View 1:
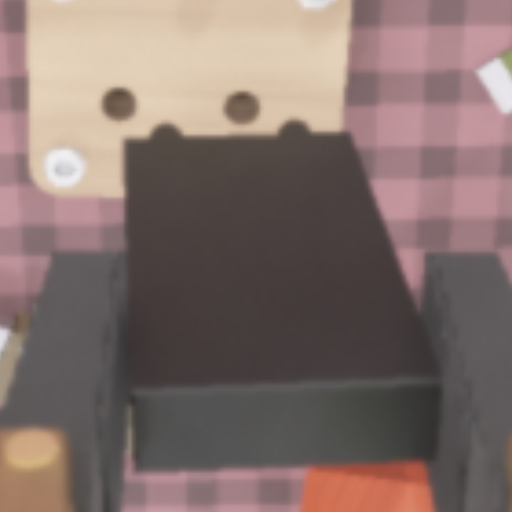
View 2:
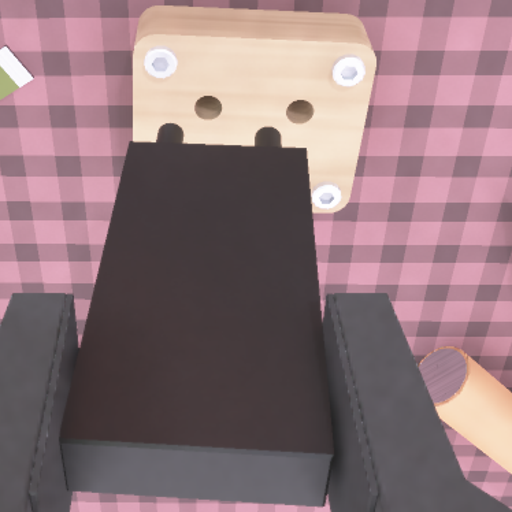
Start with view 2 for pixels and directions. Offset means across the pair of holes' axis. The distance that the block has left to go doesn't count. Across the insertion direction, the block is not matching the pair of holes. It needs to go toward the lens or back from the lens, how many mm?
Back from the lens, 1 mm.
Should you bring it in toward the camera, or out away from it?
Out away from it
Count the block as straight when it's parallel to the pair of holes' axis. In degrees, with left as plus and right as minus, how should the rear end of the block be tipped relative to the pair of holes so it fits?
-3°
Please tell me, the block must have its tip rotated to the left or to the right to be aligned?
To the left.
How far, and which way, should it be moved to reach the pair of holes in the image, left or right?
7 mm right
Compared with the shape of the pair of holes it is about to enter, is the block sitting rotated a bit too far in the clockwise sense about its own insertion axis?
No
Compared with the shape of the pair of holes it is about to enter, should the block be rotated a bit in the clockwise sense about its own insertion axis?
Yes
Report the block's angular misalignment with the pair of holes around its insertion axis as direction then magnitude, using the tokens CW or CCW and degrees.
CCW 2
